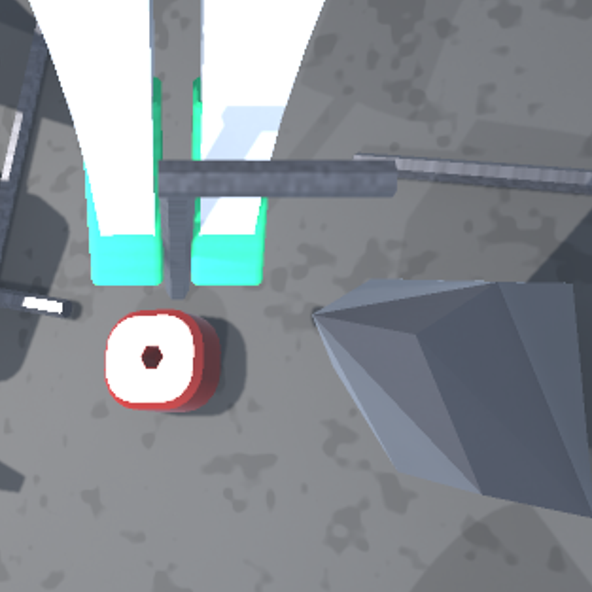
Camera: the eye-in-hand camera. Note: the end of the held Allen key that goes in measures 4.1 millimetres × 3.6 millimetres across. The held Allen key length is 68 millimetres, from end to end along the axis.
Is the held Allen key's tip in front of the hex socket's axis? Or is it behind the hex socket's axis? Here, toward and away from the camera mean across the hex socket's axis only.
In front
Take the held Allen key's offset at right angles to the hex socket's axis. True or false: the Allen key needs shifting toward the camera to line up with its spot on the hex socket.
False
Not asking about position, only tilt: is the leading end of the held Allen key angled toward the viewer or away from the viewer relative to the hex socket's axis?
Away
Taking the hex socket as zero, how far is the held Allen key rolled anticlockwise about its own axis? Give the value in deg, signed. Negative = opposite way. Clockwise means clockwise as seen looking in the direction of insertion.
2
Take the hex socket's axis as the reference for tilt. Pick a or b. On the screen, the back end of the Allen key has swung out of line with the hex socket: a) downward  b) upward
b
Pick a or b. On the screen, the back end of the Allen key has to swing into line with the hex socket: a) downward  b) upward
a
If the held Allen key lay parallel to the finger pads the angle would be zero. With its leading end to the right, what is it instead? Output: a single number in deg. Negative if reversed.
0
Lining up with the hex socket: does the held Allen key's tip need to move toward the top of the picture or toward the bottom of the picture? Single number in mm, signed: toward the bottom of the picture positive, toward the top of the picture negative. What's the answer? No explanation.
12.8
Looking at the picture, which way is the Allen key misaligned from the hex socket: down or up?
Up
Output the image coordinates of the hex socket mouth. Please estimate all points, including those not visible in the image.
(151, 356)
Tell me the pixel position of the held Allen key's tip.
(177, 290)
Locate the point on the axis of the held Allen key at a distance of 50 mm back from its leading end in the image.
(177, 216)
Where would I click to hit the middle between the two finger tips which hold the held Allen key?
(177, 269)
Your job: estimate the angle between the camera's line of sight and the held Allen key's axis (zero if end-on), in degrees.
10 degrees
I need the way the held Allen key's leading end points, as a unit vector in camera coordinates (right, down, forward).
[-0.01, 0.22, 0.97]
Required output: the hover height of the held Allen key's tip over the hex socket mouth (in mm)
13.5 mm
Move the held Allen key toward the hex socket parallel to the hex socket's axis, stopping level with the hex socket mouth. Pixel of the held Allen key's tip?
(212, 302)
